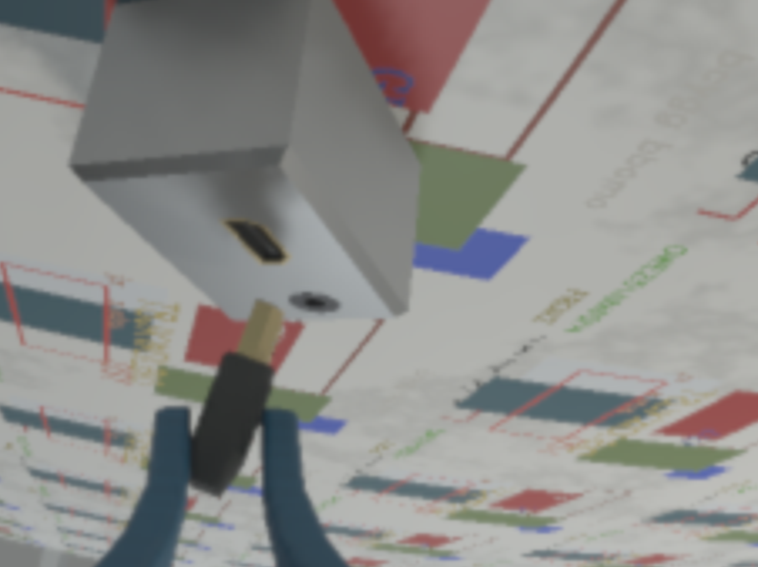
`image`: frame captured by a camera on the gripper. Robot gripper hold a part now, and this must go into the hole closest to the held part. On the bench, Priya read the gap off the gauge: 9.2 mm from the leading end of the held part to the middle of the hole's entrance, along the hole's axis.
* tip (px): (269, 317)
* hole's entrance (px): (259, 242)
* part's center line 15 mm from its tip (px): (235, 407)
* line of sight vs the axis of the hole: 65°
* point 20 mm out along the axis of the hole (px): (238, 368)
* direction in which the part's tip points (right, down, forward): [0.34, -0.81, 0.47]
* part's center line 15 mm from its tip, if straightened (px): (253, 411)
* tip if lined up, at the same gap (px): (250, 299)
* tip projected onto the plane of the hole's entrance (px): (277, 262)
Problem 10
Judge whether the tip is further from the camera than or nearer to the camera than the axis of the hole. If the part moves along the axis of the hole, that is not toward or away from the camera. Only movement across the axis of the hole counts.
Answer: further
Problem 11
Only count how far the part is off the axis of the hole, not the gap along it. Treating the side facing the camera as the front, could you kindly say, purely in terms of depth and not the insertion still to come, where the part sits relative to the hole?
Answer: Behind it
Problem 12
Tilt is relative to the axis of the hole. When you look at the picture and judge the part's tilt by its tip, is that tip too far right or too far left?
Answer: The tip is too far right.
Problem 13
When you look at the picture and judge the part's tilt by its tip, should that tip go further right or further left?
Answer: The tip should go further left.
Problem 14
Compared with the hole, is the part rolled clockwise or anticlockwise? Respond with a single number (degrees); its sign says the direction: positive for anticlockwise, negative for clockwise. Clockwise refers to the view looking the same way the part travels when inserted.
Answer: -26
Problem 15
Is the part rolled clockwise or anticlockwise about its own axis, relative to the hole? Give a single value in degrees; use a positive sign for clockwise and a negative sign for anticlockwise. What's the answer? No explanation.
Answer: 26
